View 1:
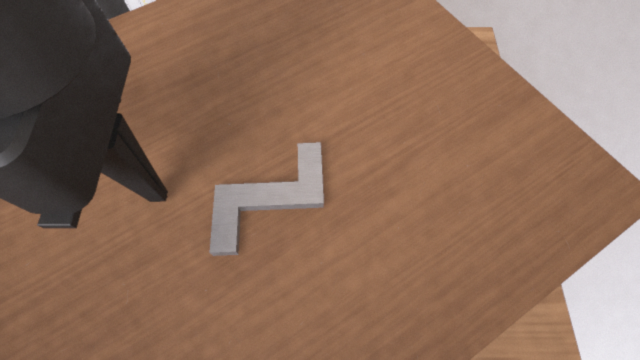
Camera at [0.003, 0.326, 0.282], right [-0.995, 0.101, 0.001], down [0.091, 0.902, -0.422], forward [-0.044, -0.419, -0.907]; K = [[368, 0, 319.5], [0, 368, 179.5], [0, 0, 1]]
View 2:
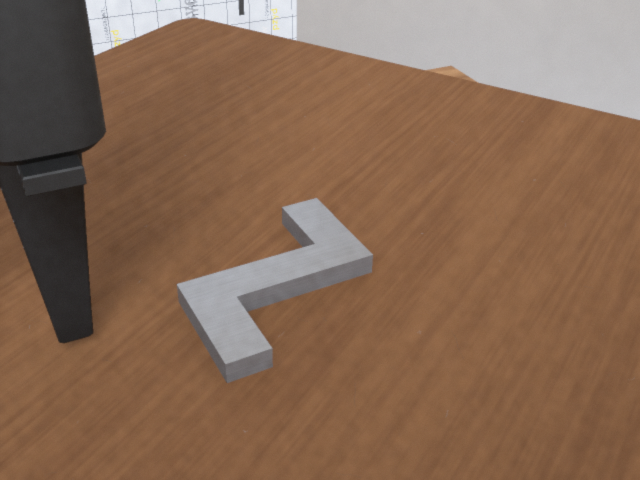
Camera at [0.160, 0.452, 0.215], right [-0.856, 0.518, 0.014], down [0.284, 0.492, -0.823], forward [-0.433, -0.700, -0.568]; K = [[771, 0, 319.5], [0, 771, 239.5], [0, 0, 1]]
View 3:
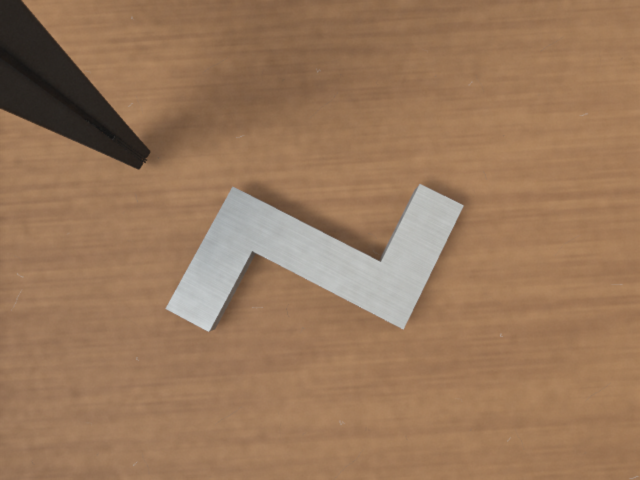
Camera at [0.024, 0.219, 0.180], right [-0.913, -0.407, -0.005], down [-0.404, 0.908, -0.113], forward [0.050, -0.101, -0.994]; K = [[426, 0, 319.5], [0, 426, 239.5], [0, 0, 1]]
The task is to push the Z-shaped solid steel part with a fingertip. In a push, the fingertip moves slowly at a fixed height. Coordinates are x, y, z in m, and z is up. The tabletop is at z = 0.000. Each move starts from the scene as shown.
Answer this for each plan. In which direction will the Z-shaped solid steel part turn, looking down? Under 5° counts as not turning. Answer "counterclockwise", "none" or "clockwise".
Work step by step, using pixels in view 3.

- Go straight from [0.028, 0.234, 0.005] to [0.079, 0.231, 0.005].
Center of mass: [316, 257]
Path: [297, 318] to [187, 261]
Looking along the push, its line passes 0.026 m left of the center of mass.
Pushing on the left turns it clockwise.
Answer: clockwise

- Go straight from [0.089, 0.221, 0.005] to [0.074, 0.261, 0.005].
Center of mass: [316, 257]
Path: [177, 230] to [168, 332]
Looking along the push, its line passes 0.058 m right of the center of mass.
Pushing on the right turns it counterclockwise.
Answer: counterclockwise

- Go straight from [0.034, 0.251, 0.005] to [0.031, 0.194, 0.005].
Center of mass: [316, 257]
Path: [268, 350] to [332, 226]
The line of the push goes through the center of mass.
That leaves almost no lever to turn it.
Answer: none

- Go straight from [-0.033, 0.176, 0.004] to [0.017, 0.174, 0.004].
Center of mass: [316, 257]
Path: [491, 250] to [381, 195]
Looking along the push, its line passes 0.036 m right of the center of mass.
Pushing on the right turns it counterclockwise.
Answer: counterclockwise

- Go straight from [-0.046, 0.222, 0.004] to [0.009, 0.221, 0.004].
Center of mass: [316, 257]
Path: [479, 368] to [354, 307]
Looking along the push, its line passes 0.012 m left of the center of mass.
Pushing on the left turns it clockwise.
Answer: clockwise

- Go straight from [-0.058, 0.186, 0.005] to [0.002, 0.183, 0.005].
Center of mass: [316, 257]
Path: [539, 296] to [406, 229]
Looking along the push, its line passes 0.027 m right of the center of mass.
Pushing on the right turns it counterclockwise.
Answer: counterclockwise
